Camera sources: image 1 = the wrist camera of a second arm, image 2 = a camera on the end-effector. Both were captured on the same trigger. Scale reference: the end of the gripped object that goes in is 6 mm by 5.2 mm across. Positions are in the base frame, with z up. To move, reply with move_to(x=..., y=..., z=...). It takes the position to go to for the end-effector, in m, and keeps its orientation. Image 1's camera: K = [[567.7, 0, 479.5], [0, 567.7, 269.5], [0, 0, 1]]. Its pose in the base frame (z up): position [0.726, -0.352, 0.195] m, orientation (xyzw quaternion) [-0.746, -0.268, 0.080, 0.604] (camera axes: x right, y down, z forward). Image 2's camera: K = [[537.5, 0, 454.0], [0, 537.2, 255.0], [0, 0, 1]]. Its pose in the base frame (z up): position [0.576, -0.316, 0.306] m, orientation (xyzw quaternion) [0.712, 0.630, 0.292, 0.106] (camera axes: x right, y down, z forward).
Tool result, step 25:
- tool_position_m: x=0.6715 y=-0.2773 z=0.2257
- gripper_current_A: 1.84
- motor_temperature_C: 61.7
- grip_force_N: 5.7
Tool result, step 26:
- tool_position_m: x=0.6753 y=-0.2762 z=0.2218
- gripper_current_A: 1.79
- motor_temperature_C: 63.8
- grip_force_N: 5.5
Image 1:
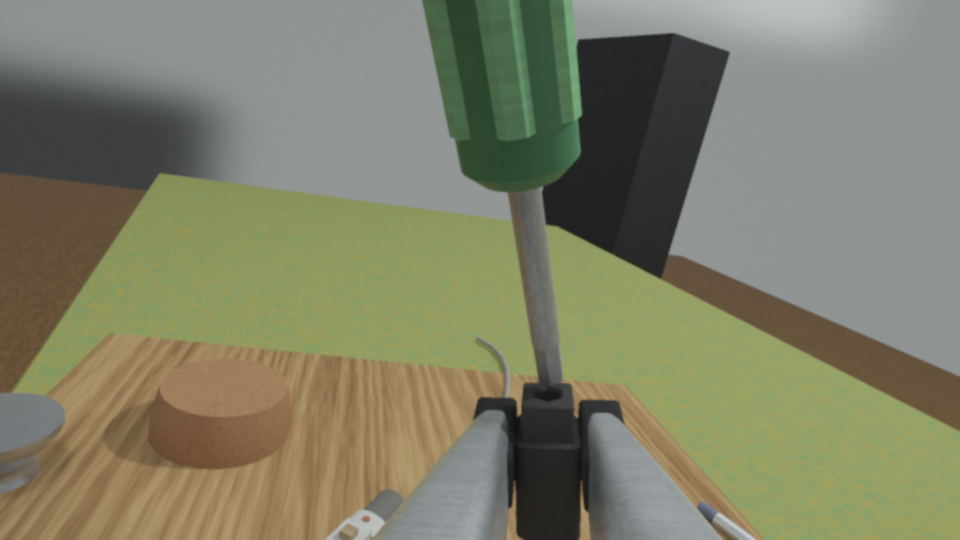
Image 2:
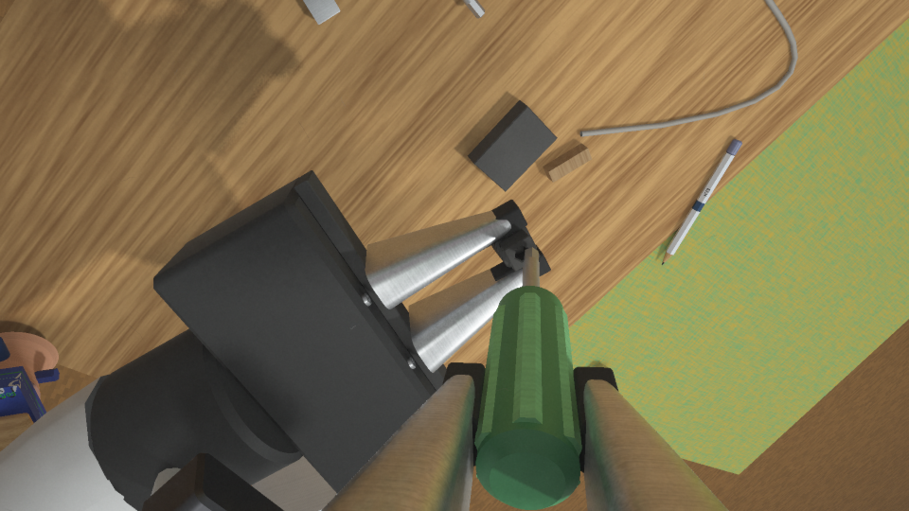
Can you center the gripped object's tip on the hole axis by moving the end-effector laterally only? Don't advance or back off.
move_to(x=0.6757, y=-0.2791, z=0.2216)
